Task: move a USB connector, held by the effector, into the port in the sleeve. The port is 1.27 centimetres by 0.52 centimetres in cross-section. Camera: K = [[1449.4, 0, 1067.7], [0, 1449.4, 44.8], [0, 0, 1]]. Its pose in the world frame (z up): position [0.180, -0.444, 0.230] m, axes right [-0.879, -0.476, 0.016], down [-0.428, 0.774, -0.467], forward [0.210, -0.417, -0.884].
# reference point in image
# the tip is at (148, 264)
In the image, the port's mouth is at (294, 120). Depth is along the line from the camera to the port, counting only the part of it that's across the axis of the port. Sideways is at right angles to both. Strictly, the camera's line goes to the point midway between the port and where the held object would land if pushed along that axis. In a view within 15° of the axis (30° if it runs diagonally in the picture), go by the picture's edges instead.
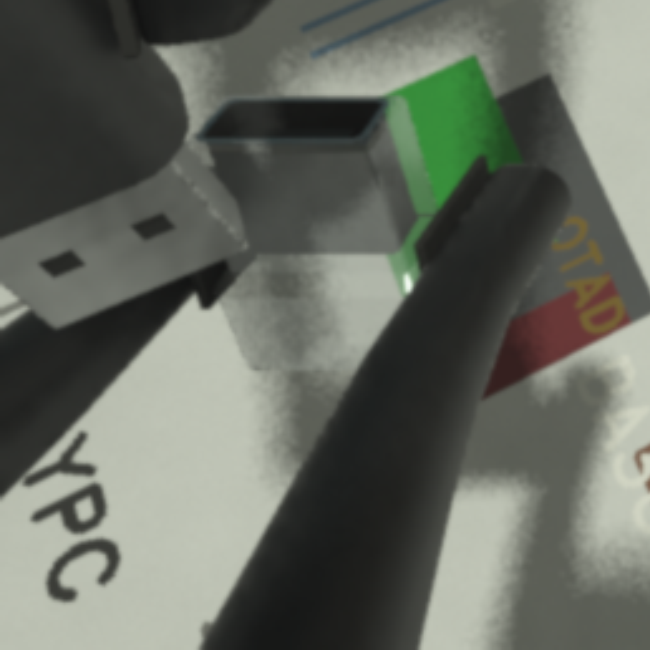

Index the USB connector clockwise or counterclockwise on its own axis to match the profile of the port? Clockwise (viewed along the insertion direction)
clockwise
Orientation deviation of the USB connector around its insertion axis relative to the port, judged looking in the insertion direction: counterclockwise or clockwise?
counterclockwise
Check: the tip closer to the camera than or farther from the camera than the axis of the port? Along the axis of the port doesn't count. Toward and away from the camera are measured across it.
closer
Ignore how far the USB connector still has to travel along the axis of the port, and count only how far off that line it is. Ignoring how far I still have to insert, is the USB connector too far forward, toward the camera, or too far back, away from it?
It's too far forward.
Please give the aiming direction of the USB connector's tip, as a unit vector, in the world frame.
[-0.11, 0.15, -0.98]
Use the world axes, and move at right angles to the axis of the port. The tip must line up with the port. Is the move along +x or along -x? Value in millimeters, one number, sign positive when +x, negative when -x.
11
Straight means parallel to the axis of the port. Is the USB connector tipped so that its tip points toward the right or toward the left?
Its tip points toward the right.
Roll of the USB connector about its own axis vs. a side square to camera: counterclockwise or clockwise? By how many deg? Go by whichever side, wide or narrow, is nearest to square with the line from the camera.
clockwise, 21.9°
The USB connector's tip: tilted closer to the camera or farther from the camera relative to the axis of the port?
farther
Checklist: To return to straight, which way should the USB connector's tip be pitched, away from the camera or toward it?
The tip should be pitched 15.2° toward the camera.
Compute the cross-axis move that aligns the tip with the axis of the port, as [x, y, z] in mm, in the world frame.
[11.0, -16.5, -11.3]
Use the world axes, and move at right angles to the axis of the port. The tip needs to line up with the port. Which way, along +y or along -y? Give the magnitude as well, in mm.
-y, 17 mm
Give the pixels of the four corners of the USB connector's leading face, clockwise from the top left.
(46, 278), (237, 200), (250, 250), (54, 332)
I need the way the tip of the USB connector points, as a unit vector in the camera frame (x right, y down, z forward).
[0.01, 0.62, 0.78]
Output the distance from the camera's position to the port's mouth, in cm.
13.3 cm
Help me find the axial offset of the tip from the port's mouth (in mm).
5 mm
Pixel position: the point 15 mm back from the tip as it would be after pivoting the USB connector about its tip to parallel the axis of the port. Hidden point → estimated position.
(64, 74)
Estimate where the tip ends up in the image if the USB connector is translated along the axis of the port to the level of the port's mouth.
(172, 315)
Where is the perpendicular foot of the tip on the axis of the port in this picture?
(277, 72)
